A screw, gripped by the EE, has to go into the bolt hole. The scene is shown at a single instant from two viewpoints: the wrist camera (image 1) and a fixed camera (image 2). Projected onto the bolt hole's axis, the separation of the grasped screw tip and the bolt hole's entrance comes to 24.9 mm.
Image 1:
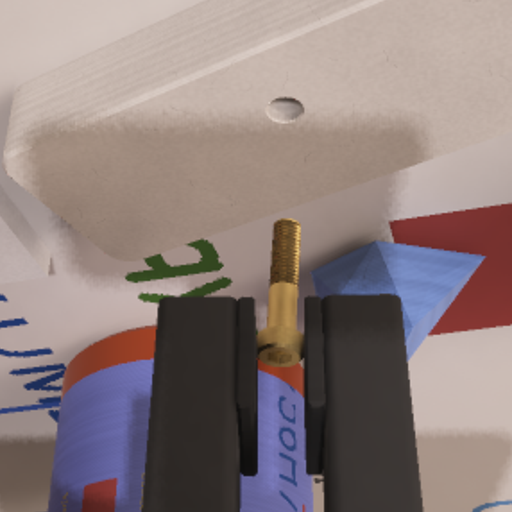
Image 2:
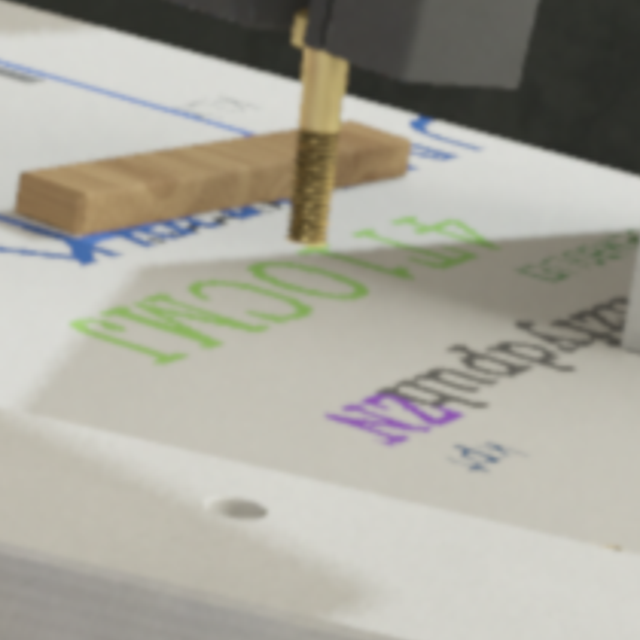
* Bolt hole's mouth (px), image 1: (285, 110)
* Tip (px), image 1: (287, 225)
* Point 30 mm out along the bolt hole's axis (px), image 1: (287, 270)
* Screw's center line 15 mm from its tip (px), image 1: (281, 318)
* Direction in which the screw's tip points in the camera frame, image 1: [0.05, -0.83, 0.56]
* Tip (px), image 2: (306, 241)
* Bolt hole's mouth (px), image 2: (235, 507)
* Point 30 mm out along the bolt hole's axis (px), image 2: (286, 190)
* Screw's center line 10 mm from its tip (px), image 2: (318, 133)
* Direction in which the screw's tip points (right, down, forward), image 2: [-0.10, 0.98, 0.16]
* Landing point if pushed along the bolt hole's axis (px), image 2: (263, 502)
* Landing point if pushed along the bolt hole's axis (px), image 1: (285, 93)
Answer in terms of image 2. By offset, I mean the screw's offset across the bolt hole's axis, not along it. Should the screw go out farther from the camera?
No
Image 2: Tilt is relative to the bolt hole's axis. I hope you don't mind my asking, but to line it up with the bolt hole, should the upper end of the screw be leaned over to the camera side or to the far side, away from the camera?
Camera side
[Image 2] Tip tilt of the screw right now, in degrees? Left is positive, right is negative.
-3°
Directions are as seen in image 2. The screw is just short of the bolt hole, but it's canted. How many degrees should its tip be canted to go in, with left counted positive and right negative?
+3°
